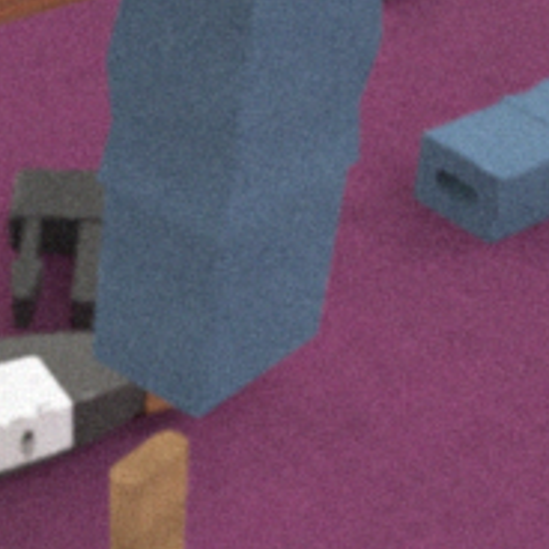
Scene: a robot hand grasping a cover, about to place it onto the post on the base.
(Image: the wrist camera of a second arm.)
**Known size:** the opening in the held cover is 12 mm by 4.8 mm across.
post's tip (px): (150, 457)
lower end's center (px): (206, 345)
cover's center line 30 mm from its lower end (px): (237, 108)
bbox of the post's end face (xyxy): [111, 431, 188, 484]
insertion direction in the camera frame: [-0.01, 0.76, 0.65]
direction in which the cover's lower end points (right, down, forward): [-0.07, 0.74, 0.67]
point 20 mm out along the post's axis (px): (154, 316)
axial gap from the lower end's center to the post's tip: 14.5 mm
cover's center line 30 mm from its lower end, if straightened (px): (219, 105)
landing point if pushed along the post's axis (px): (200, 445)
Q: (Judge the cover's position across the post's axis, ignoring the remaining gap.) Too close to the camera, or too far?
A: Too far.
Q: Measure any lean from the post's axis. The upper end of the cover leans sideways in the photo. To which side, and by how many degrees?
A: Right, 4°
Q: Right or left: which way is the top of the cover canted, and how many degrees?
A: Right, 4 degrees
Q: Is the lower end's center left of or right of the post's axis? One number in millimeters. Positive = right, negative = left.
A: +5.9
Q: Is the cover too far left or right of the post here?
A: right
